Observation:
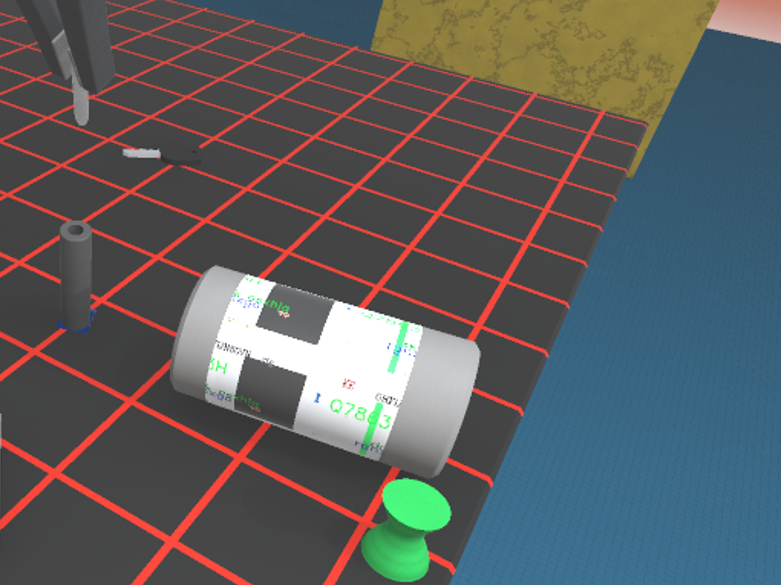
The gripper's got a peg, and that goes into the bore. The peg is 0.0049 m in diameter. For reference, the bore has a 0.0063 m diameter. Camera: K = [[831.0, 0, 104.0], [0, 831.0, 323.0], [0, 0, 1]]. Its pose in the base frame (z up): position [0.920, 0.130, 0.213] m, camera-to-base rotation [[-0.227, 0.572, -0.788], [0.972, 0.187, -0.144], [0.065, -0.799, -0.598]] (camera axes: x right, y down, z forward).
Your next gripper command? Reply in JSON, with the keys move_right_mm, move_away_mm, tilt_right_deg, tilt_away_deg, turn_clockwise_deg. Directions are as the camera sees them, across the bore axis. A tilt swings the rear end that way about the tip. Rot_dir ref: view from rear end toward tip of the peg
{"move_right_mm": -2.3, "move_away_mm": -1.0, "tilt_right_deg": 3, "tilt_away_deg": 18, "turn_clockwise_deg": 0}
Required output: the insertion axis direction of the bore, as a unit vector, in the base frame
[-0.17, 0.00, -0.98]
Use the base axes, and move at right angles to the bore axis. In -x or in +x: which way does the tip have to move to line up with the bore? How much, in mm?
+x, 1.6 mm
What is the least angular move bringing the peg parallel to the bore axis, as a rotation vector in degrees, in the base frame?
[2, -18, 0]
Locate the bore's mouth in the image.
(75, 230)
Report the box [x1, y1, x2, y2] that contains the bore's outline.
[67, 224, 83, 235]
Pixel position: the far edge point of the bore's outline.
(75, 224)
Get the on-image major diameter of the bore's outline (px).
16 px
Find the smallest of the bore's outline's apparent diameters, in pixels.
11 px
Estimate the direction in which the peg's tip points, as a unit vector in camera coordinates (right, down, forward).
[0.02, 0.43, 0.90]
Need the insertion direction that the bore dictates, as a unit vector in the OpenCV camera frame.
[-0.02, 0.69, 0.73]
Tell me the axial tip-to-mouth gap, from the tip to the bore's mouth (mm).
47.3 mm
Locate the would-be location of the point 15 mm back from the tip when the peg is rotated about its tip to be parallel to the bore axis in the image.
(82, 82)
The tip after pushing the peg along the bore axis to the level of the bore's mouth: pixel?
(81, 228)
